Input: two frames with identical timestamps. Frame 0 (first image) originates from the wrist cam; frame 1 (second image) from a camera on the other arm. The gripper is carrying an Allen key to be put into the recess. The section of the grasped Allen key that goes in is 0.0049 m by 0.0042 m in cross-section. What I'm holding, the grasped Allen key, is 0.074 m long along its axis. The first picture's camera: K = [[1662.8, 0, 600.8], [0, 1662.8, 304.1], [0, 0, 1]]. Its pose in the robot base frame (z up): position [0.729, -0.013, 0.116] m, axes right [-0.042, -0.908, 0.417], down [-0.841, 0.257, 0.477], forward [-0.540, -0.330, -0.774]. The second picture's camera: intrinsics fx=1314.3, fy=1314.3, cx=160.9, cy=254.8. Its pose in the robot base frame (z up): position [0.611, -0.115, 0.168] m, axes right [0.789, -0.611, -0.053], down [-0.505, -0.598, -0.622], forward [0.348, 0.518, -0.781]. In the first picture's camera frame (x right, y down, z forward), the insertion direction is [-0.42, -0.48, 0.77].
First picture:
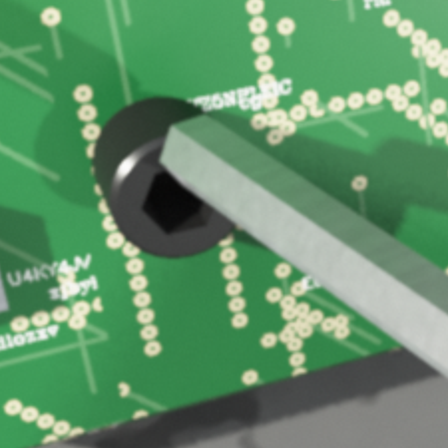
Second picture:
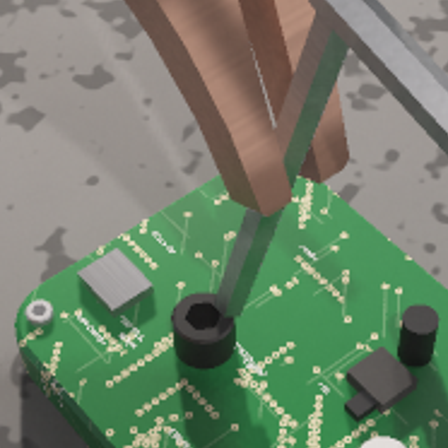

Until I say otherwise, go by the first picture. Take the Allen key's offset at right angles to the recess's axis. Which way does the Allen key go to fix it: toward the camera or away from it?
Away from the camera, 3.5 mm.

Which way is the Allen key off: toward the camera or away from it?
Toward the camera, 3.5 mm.

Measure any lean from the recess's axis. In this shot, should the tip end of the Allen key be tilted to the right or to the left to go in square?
It should be tilted to the right.

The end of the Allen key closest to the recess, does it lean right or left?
It leans left.

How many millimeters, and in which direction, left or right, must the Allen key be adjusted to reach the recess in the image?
2.2 mm, left

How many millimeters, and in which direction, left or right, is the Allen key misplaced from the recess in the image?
2.2 mm, right
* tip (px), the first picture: (191,147)
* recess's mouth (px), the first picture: (181,199)
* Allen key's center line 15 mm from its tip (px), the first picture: (313,232)
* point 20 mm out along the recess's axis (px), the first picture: (258,349)
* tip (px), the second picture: (229,304)
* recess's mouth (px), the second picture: (203,316)
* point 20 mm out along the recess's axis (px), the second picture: (198,227)
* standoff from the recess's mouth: 0.7 mm
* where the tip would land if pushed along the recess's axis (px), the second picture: (229,307)
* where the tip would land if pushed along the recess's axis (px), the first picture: (189,143)

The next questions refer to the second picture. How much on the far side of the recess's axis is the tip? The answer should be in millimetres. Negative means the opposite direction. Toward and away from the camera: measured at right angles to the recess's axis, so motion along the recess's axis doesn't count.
1.4

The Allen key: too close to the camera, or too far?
Too far

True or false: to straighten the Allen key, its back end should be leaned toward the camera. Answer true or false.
false

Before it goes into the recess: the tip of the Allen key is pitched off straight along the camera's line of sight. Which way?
Away from the lens
